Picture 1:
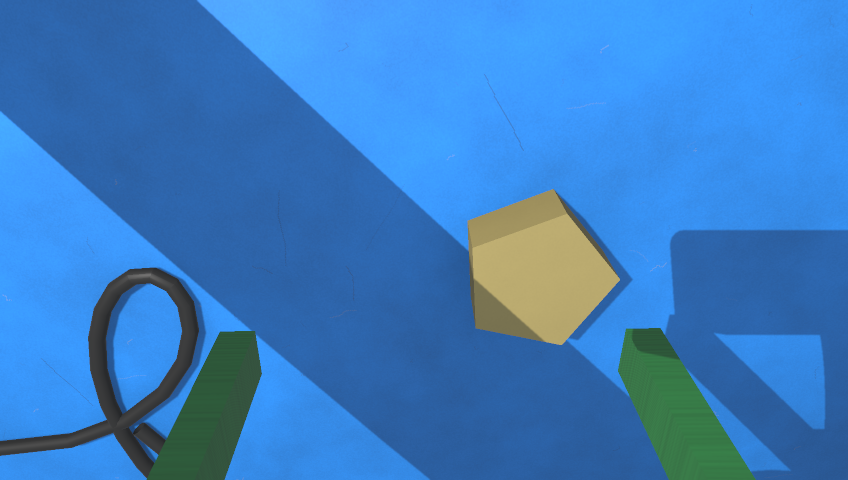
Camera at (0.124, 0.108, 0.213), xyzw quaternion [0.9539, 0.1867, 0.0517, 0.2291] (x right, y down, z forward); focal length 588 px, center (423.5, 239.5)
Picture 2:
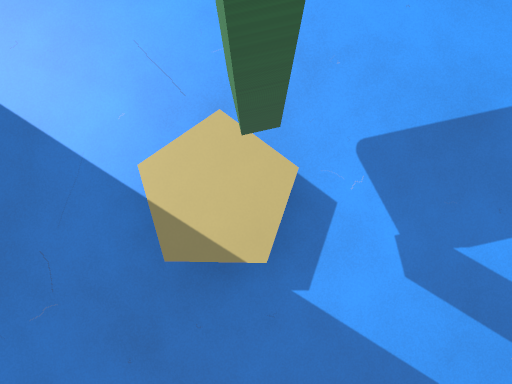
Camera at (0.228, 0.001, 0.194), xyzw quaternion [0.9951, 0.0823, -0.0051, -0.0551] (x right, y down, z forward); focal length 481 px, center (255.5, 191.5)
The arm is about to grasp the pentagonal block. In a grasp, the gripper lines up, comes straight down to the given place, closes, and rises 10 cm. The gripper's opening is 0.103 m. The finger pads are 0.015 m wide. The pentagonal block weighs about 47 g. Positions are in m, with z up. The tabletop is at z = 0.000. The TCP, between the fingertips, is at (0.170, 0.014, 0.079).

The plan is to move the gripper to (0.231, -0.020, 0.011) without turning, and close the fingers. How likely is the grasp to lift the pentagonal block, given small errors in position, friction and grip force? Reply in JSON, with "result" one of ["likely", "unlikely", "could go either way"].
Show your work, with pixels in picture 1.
Open fingertips: (414, 354) and (652, 352)
Their height above the table: 0.011 m
Way in: clear.
Between the pads: nothing. They close 0.007 m to the side of it.
Answer: {"result": "unlikely"}
